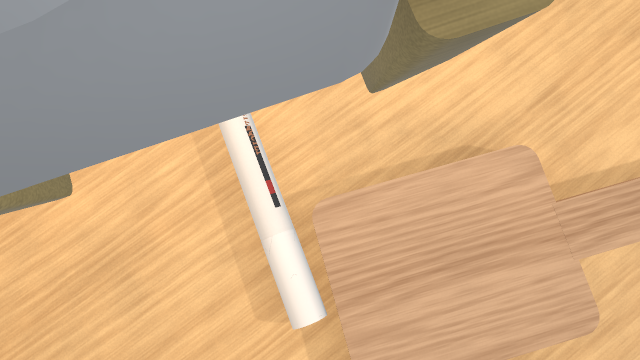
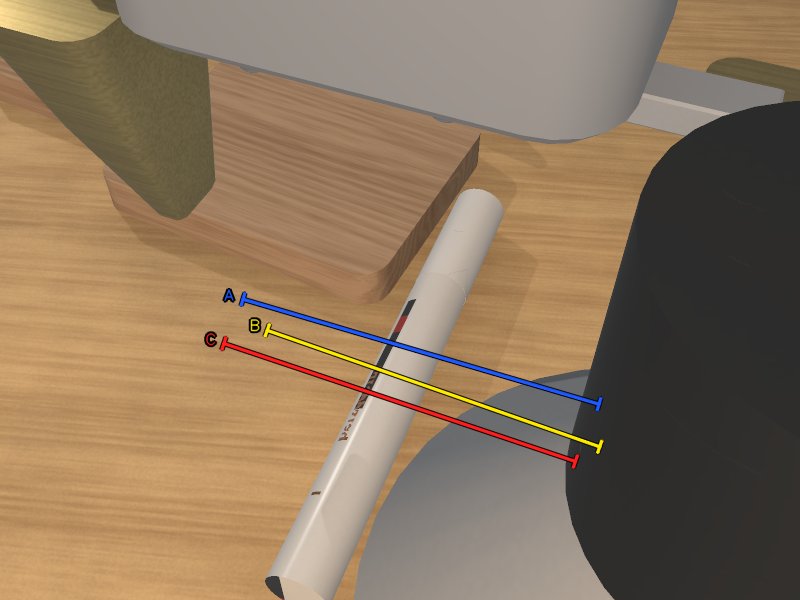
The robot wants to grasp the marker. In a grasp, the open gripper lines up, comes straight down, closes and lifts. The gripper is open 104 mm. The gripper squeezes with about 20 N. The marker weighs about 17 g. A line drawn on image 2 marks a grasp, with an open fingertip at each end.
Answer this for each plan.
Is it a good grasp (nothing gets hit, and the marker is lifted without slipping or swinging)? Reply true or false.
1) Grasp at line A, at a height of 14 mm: false
